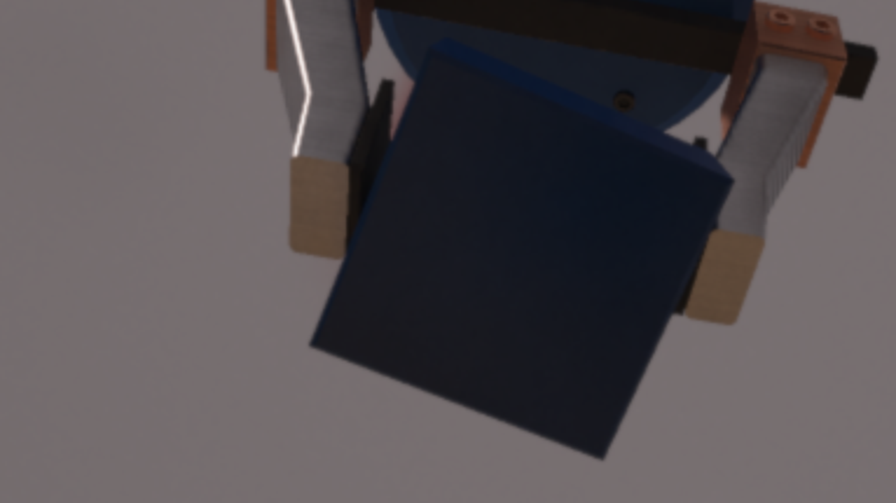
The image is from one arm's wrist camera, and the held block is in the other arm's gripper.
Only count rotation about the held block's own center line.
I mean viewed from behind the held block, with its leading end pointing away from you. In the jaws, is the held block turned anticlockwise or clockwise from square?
Anticlockwise

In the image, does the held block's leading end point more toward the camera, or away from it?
Toward

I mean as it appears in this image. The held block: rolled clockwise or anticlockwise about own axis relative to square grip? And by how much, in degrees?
Clockwise, 13 deg

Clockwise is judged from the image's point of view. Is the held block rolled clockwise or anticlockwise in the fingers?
Clockwise
